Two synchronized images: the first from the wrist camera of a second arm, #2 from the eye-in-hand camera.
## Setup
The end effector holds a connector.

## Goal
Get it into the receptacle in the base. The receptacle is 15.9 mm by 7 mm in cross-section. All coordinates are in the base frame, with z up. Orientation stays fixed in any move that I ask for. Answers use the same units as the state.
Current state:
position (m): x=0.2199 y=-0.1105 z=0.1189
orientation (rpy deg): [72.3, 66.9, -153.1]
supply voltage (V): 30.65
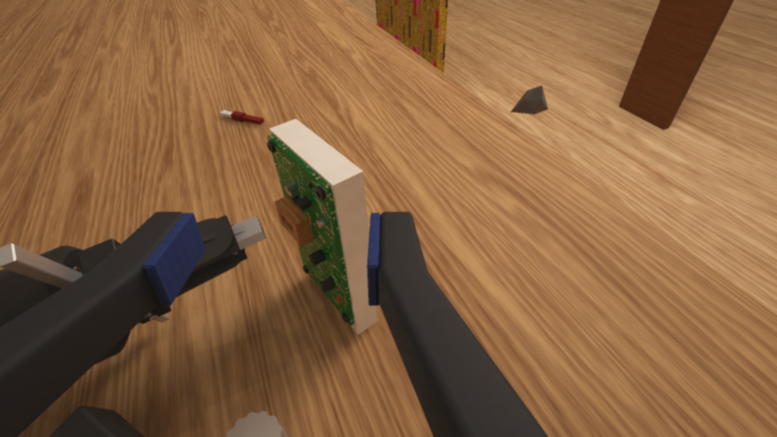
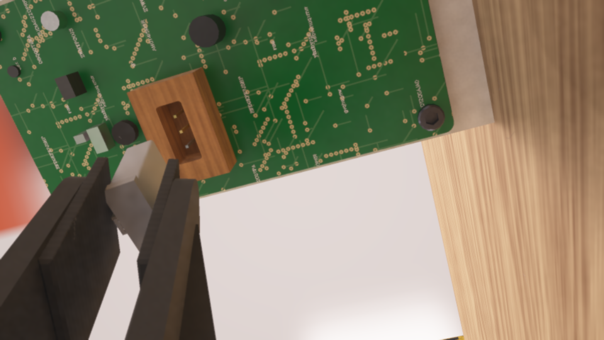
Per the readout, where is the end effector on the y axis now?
-0.1105
